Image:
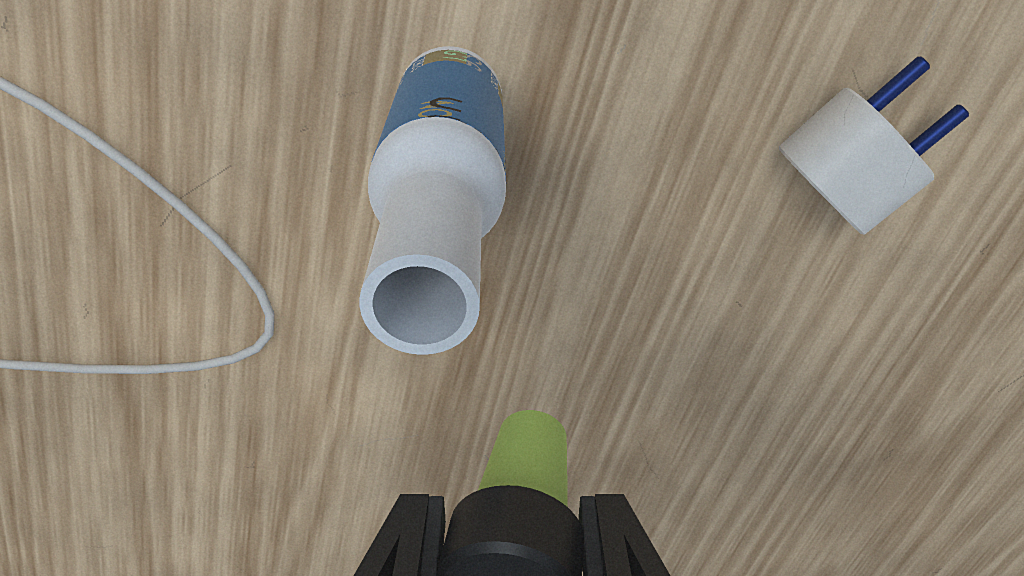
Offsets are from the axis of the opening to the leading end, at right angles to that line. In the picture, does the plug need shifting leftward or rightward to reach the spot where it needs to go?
It needs shifting leftward.

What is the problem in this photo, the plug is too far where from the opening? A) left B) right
B

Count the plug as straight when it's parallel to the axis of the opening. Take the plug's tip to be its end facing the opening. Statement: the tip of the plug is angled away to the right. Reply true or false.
true

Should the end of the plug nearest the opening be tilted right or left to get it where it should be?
left

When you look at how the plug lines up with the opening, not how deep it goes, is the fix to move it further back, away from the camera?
No

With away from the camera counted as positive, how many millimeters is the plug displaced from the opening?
24.0 mm

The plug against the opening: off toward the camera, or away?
away
